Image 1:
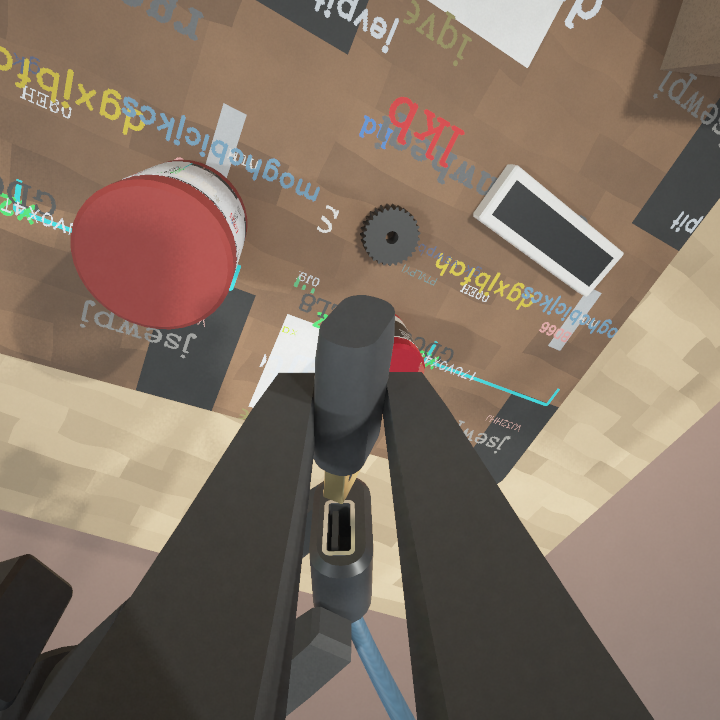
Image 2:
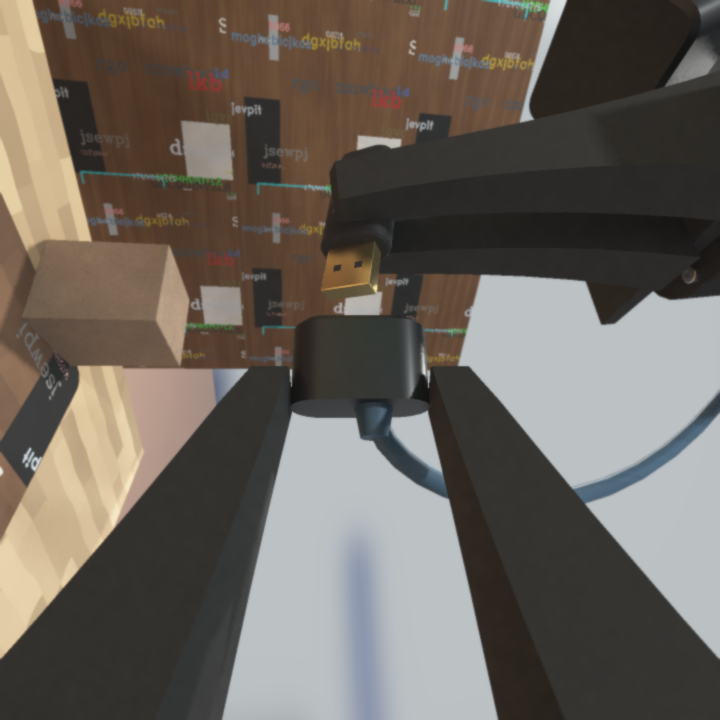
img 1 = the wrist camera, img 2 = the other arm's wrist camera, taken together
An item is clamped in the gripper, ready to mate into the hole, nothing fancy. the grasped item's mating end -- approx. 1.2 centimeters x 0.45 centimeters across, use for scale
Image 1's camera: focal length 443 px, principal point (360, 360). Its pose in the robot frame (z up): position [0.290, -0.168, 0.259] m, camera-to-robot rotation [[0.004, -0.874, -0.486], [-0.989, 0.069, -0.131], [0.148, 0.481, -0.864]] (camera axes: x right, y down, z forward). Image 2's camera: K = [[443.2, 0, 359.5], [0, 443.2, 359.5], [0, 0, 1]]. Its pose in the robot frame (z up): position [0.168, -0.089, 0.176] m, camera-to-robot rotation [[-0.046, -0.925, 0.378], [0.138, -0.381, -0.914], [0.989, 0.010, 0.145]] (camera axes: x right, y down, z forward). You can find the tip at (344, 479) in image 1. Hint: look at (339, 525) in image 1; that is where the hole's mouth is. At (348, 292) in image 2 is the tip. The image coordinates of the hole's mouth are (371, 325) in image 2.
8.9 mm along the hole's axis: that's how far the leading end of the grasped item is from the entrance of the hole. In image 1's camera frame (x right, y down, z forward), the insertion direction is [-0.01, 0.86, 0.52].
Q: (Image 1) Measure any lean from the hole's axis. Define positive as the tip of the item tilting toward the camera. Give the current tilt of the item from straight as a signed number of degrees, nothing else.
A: -8

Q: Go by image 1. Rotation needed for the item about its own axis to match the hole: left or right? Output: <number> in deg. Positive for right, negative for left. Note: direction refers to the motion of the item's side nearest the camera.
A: 23

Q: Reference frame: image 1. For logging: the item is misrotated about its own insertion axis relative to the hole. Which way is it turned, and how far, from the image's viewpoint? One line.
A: clockwise 23 degrees

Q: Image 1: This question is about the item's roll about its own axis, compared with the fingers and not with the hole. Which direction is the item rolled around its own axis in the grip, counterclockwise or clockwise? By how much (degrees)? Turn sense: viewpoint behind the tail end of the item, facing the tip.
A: 24° clockwise

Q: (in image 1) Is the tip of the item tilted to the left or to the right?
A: The tip is tilted to the left.

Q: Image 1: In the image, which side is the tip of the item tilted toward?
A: Left

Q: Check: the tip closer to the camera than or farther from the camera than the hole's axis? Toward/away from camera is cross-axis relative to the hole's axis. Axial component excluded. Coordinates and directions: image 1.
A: farther

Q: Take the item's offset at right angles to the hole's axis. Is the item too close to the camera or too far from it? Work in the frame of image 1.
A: Too far

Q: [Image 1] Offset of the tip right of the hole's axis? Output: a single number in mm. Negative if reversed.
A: 1
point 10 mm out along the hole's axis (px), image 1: (338, 494)
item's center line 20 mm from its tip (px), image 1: (350, 415)
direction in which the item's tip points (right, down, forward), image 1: [-0.08, 0.78, 0.62]
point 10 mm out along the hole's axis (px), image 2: (370, 285)
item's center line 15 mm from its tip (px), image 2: (356, 241)
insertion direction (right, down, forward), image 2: [0.01, 0.92, -0.38]
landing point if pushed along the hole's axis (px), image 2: (348, 327)
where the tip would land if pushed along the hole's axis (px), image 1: (344, 507)

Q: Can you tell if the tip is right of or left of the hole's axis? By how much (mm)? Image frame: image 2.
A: 5 mm left

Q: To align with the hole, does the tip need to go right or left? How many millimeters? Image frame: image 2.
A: 5 mm right

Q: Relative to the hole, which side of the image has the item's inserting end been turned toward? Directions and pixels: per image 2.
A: Left

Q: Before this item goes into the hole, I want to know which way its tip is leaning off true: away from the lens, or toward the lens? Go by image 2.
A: Toward the lens
